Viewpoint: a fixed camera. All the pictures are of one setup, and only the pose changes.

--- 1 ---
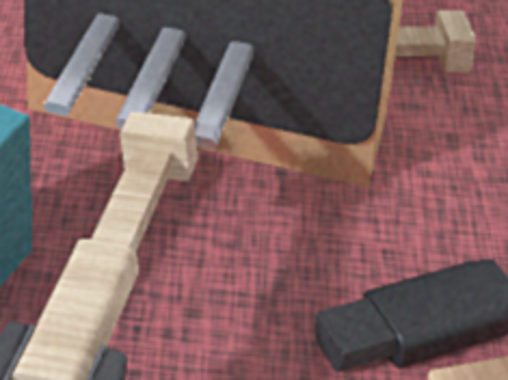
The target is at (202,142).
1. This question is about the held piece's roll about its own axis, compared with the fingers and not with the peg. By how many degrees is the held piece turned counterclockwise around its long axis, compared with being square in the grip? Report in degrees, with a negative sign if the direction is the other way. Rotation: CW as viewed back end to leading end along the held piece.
8
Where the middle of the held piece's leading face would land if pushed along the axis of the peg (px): (165,132)
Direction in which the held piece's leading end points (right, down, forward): [0.32, -0.46, 0.83]
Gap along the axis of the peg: 1.4 mm

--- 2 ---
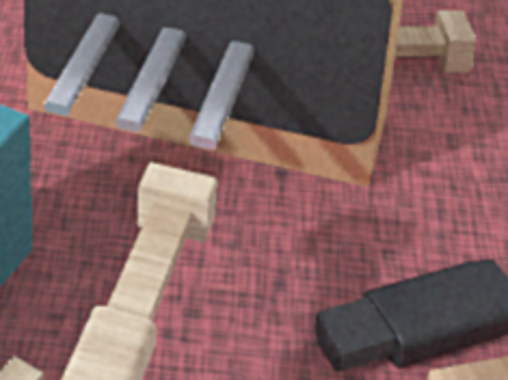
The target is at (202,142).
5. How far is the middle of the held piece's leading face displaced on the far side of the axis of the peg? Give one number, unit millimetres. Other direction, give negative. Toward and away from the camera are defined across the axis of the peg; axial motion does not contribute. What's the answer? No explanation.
-0.1
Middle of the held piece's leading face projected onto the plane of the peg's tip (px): (202,141)
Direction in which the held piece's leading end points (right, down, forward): [0.32, -0.46, 0.83]
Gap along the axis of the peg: 21.1 mm

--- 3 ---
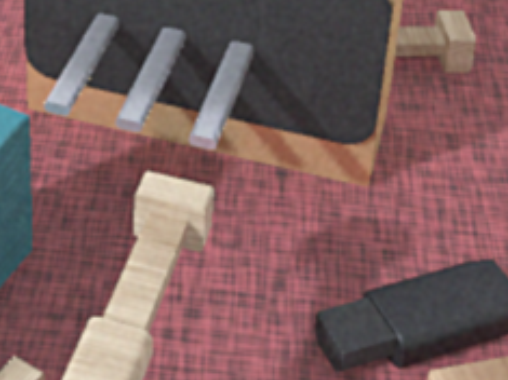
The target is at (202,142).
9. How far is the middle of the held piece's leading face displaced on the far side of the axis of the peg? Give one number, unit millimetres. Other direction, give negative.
0.0
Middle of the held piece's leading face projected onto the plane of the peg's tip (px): (202,142)
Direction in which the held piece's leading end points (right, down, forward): [0.32, -0.46, 0.83]
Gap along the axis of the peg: 24.5 mm

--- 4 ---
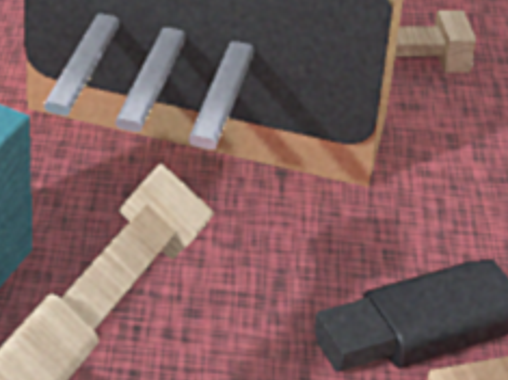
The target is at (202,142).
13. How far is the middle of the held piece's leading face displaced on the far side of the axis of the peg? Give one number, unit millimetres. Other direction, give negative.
-2.3
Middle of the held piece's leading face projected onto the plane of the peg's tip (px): (203,135)
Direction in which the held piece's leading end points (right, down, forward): [0.55, -0.40, 0.74]
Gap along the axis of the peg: 28.0 mm

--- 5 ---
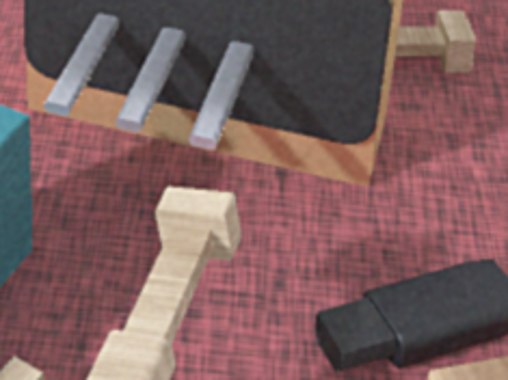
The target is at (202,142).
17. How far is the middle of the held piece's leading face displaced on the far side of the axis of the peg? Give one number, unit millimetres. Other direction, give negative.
-2.5
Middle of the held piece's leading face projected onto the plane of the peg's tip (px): (229,146)
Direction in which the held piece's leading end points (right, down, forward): [0.35, -0.44, 0.83]
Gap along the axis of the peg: 27.5 mm

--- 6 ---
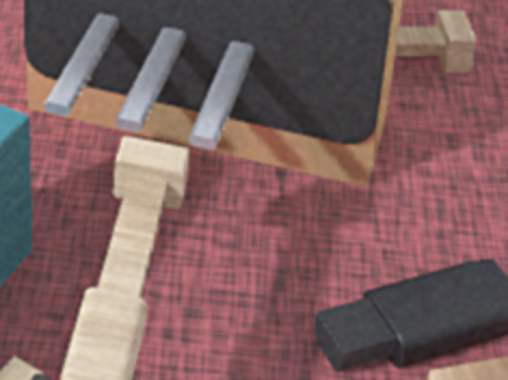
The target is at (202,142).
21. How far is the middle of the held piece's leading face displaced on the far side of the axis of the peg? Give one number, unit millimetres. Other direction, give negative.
5.0
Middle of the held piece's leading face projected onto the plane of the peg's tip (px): (164,139)
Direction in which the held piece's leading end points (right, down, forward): [0.22, -0.56, 0.80]
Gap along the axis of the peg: 9.4 mm

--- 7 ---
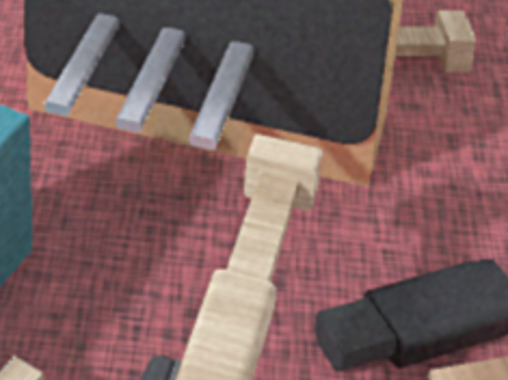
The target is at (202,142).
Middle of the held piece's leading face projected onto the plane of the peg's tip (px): (286,160)
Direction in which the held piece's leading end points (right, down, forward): [0.32, -0.46, 0.83]
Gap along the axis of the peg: 0.1 mm

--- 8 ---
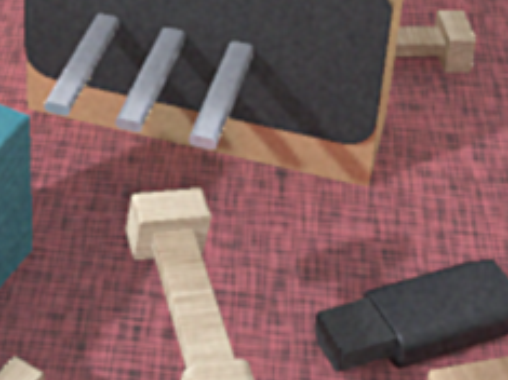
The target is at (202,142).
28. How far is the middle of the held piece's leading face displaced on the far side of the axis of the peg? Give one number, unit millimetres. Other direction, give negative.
-0.5
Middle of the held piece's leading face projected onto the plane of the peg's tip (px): (194,137)
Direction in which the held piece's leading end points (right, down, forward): [-0.20, -0.58, 0.79]
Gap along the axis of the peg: 30.8 mm
